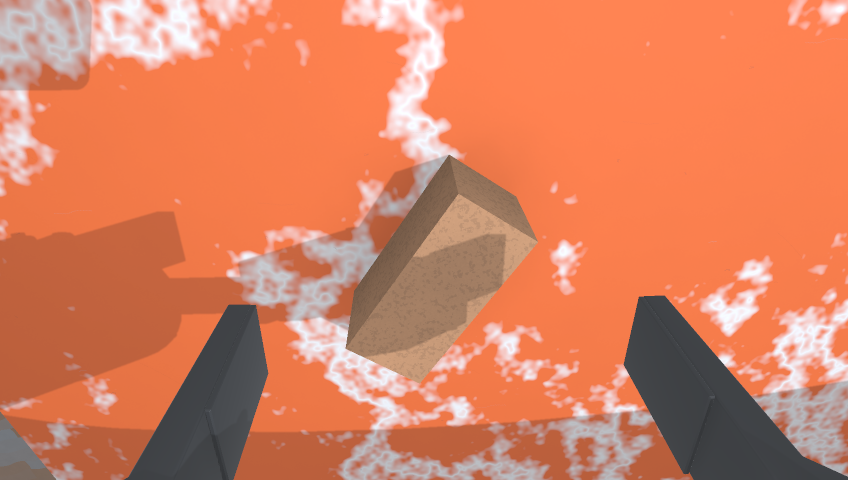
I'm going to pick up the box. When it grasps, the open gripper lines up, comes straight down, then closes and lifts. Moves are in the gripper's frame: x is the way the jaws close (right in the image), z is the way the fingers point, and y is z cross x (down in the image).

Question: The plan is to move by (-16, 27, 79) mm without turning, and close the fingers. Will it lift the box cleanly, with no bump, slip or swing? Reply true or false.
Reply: true

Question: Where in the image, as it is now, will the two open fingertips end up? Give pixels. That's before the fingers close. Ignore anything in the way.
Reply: (278, 272) and (508, 267)
